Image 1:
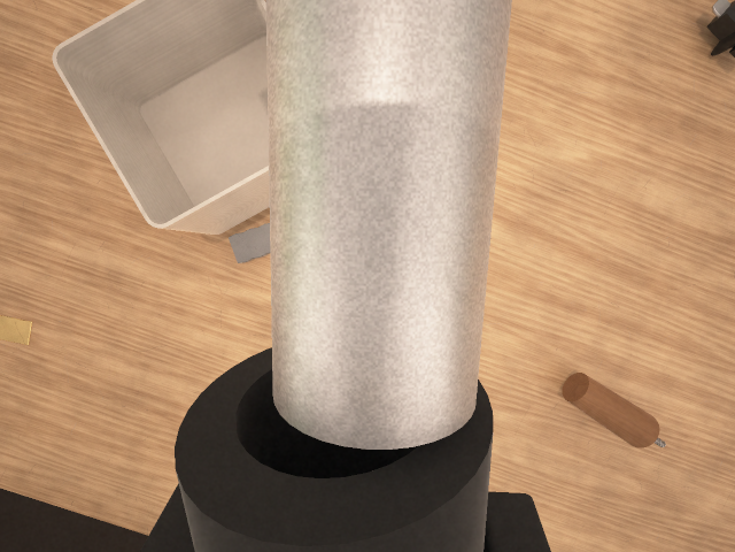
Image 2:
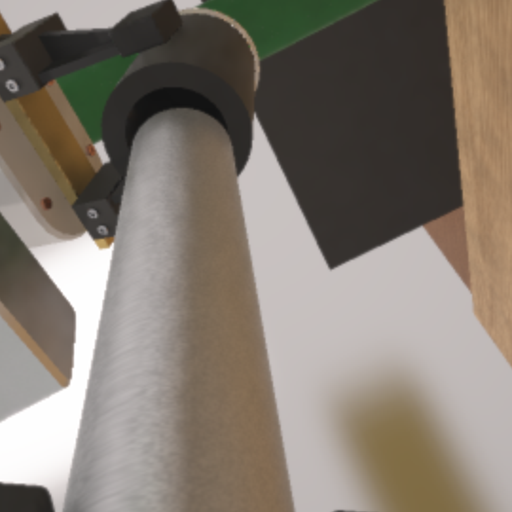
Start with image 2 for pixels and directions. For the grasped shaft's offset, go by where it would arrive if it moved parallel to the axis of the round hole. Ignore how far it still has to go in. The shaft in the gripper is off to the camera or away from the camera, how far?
Away from the camera, 4.2 mm.

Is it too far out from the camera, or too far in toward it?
Too far out from the camera, 4.2 mm.

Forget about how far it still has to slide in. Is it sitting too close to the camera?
No

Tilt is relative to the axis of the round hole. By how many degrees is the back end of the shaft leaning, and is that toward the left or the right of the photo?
7°, toward the right.

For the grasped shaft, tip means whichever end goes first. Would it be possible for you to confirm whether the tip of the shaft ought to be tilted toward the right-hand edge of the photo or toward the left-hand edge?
It ought to be tilted toward the right-hand edge.

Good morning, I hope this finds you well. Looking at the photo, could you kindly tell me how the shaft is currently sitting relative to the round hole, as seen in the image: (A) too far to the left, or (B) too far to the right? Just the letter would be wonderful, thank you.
B
